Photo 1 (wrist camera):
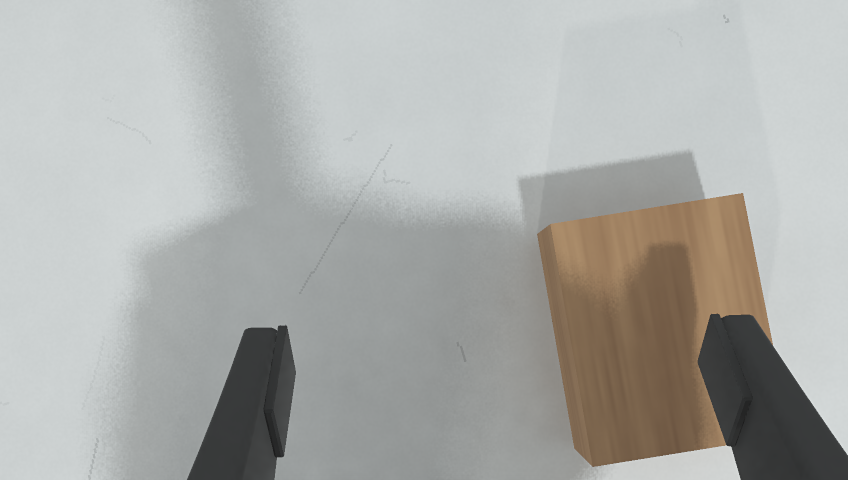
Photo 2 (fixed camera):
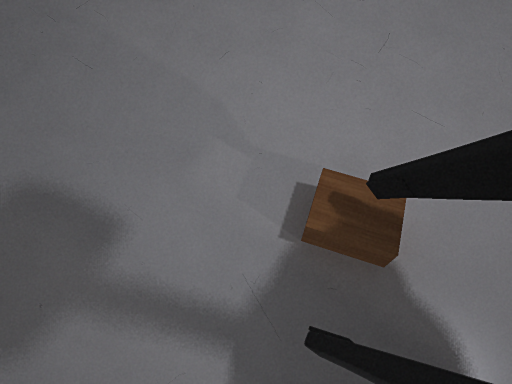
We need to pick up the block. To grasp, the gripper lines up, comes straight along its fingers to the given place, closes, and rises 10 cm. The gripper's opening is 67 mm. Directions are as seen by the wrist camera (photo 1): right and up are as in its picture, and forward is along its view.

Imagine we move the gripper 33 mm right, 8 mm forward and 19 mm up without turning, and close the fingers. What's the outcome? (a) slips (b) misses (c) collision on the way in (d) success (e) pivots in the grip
b
